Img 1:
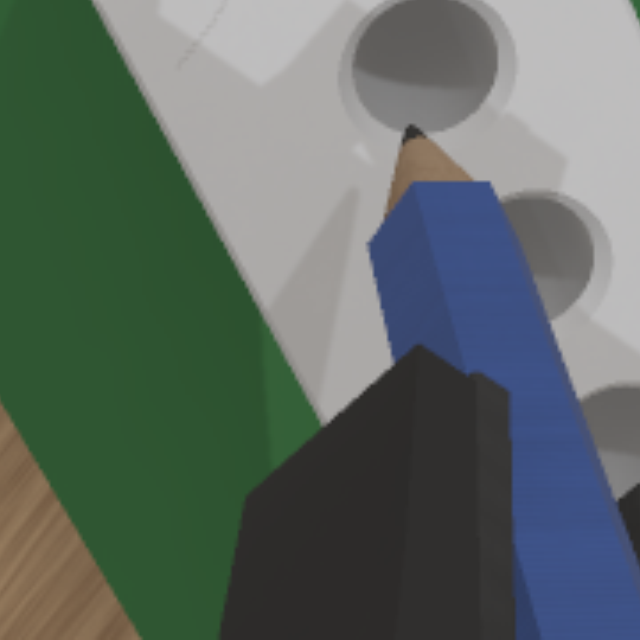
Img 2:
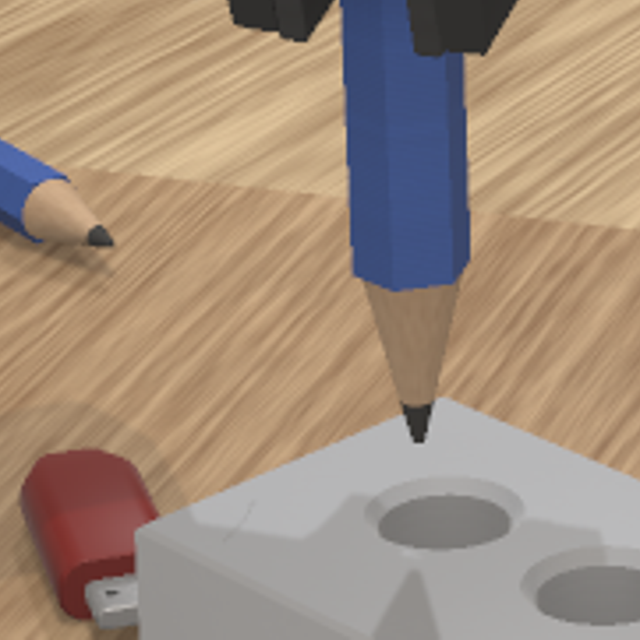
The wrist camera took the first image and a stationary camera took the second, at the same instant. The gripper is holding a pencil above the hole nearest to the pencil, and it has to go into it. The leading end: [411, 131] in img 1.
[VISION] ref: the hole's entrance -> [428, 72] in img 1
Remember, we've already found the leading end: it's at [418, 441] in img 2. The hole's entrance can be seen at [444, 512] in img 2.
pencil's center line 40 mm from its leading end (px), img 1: [518, 493]
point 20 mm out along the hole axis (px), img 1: [477, 204]
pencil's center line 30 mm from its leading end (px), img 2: [405, 100]
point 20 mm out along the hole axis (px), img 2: [439, 290]
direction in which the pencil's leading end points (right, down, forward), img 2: [0.02, 0.96, 0.29]
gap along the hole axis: 7.3 mm
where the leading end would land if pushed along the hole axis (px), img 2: [420, 522]
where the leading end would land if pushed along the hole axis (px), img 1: [396, 86]
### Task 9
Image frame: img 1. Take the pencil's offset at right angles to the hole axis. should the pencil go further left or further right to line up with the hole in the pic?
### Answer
further right
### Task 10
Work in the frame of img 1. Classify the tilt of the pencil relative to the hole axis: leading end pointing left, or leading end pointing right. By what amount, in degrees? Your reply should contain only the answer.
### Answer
right, 1°
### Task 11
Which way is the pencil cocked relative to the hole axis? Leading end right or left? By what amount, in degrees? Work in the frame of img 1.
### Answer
right, 1°
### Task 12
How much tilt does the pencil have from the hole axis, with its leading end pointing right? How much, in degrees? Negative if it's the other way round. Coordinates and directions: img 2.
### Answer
1
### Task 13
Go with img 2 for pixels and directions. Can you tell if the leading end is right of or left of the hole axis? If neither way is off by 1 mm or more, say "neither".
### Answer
left
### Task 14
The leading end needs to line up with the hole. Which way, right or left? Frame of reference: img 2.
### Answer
right
